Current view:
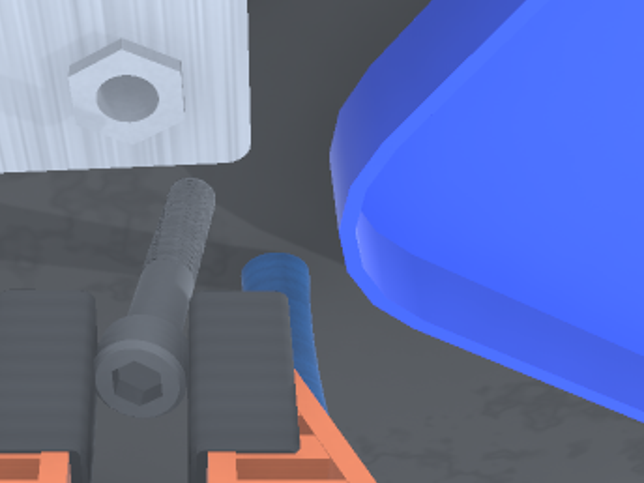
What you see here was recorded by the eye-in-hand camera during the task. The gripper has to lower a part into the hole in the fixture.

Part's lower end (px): (192, 197)
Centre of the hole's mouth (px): (127, 99)
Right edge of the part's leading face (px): (215, 199)
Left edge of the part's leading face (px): (168, 195)
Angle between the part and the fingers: 19 degrees
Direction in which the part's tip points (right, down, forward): [0.13, -0.47, 0.87]
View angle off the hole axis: 42 degrees
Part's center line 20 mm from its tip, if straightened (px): (193, 329)
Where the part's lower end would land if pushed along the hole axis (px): (191, 153)

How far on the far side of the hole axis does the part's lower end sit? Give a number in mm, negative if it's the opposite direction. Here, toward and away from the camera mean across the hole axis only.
9

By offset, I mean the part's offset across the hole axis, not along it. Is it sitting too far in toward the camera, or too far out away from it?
Too far out away from it

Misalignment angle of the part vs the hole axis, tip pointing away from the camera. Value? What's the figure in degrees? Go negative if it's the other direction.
17

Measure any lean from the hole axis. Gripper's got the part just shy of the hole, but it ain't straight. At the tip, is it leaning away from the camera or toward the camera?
Away

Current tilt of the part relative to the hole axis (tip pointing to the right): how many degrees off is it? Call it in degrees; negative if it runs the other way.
9

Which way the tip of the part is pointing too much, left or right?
It points too much to the right.
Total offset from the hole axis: 12 mm
